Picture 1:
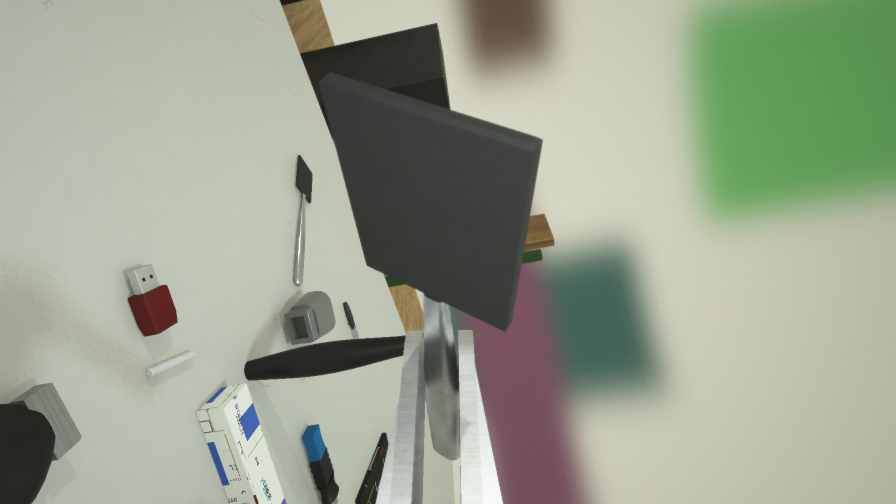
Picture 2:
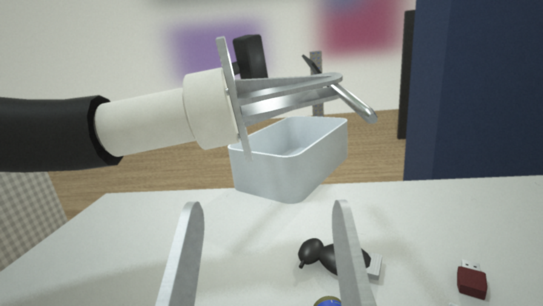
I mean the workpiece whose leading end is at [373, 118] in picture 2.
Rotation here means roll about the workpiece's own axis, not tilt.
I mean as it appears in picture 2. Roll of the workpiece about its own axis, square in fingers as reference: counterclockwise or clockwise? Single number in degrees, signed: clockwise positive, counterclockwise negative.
-30
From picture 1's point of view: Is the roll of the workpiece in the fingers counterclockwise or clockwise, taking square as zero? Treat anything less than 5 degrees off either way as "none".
Clockwise
